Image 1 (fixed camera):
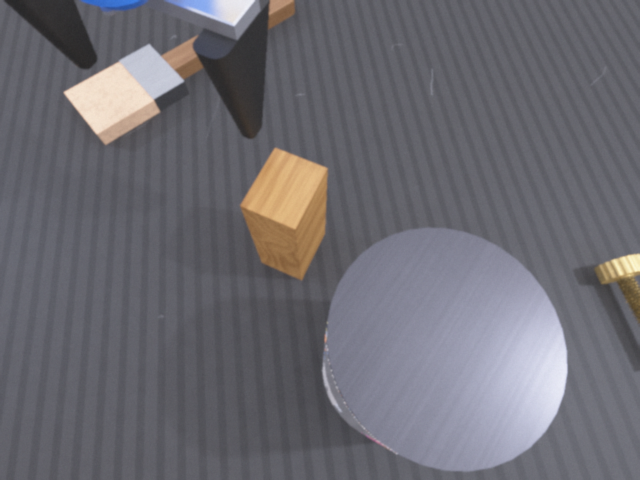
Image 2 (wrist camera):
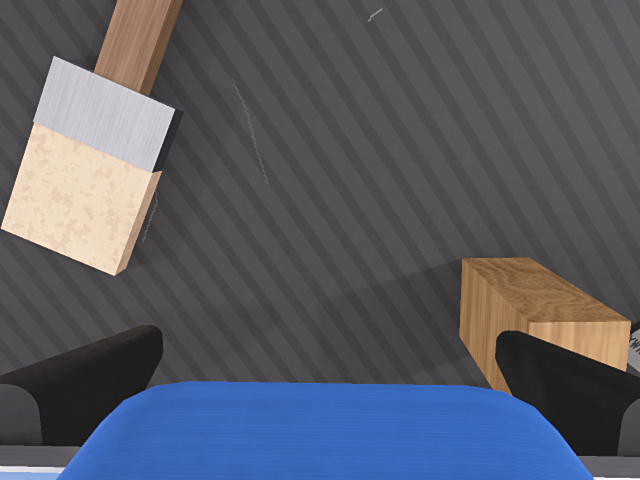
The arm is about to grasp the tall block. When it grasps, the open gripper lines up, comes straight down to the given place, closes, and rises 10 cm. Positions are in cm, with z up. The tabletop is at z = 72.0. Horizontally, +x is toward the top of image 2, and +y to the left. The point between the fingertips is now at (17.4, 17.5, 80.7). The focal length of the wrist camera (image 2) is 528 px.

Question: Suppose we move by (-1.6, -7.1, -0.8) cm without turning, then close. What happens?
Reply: The fingers miss it, and close on air.

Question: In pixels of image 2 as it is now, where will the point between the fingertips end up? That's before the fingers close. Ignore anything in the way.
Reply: (584, 390)

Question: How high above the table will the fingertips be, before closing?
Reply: 7.9 cm

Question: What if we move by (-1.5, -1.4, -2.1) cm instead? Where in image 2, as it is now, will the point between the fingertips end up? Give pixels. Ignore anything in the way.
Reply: (373, 364)

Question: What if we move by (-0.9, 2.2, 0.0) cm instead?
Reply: (243, 378)

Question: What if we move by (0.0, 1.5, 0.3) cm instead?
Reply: (269, 349)
